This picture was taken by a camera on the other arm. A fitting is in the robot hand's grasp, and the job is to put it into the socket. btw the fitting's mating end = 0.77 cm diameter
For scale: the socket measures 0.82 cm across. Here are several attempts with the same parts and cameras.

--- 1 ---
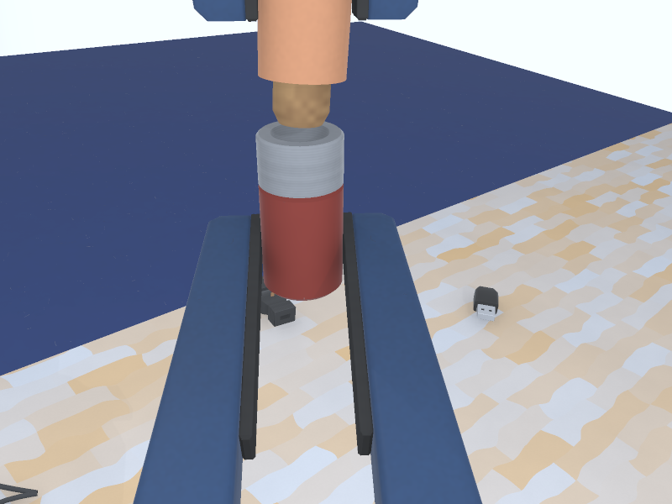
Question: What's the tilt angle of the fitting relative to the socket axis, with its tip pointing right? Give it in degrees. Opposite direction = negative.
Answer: -3
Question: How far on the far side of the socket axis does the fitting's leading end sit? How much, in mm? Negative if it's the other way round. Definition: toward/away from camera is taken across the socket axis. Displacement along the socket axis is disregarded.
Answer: -0.1
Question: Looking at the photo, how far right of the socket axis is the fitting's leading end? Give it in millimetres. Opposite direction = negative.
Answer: 0.1
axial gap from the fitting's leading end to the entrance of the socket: 1.3 mm

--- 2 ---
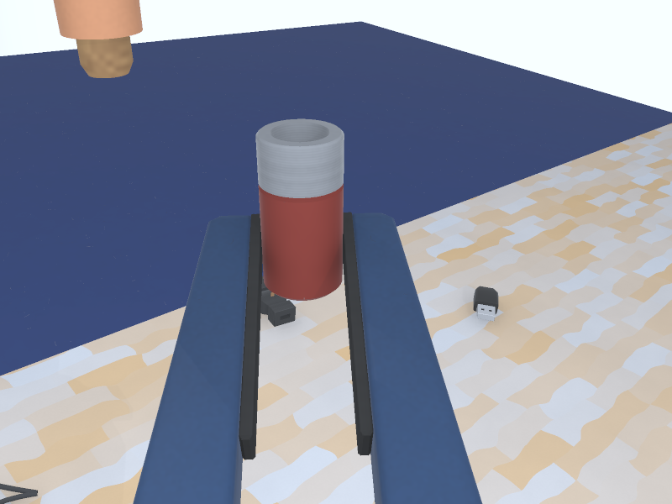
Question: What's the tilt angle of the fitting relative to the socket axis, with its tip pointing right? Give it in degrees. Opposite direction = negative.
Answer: 0
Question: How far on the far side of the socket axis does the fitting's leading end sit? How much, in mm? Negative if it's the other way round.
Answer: 20.3
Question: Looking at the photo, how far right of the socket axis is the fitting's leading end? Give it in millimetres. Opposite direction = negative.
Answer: -26.2
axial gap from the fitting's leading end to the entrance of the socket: 4.2 mm

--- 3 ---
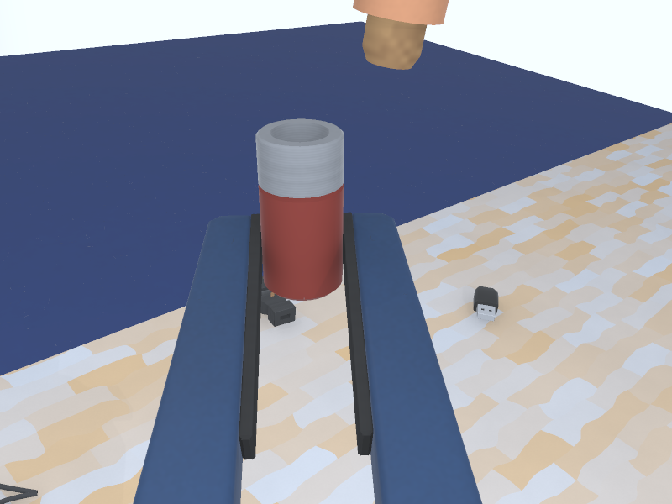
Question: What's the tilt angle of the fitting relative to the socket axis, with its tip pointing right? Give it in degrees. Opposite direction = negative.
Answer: -9
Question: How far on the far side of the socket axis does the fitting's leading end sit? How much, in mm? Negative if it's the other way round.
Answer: 0.8
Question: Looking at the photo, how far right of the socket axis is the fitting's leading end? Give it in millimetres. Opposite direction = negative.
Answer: 11.8
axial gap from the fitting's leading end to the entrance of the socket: 9.2 mm

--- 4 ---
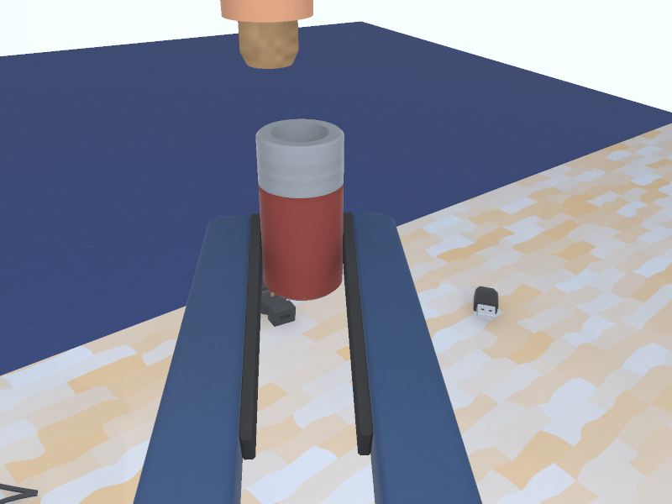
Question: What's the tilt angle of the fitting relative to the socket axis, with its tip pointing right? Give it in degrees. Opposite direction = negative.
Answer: 0
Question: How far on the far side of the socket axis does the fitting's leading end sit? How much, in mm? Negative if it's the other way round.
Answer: 1.9
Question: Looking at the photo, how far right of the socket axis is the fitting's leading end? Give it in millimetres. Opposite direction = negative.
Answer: -3.7
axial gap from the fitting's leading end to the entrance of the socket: 8.8 mm

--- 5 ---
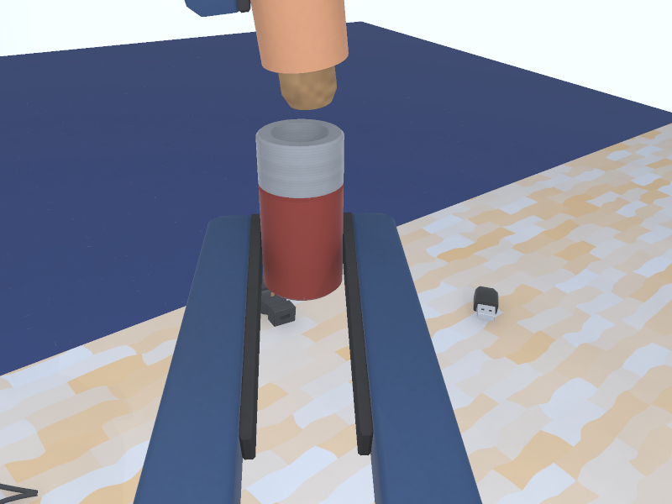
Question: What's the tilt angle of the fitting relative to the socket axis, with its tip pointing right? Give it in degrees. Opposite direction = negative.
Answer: 6
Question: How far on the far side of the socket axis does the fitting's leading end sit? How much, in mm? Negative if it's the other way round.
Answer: 3.3
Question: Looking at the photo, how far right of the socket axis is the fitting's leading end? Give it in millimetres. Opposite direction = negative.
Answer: 1.5
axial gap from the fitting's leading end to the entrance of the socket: 3.2 mm

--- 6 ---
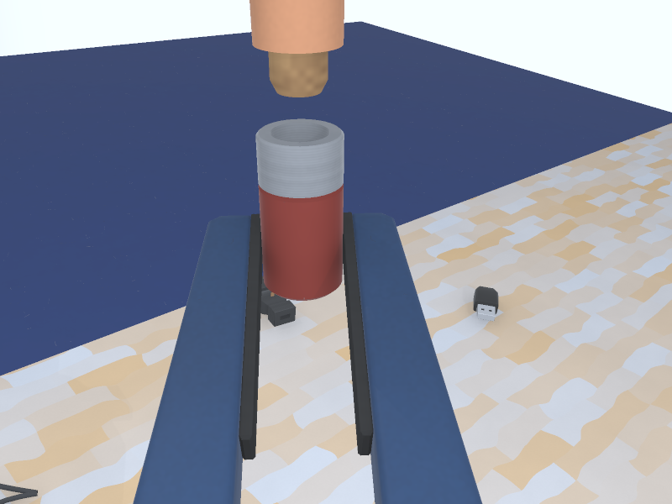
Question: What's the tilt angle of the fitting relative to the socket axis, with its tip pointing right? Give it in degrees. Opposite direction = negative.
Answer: 0
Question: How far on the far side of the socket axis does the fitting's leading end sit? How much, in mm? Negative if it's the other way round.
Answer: 0.0
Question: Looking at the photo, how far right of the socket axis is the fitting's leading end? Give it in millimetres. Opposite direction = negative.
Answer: 0.0
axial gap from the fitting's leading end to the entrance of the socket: 5.6 mm
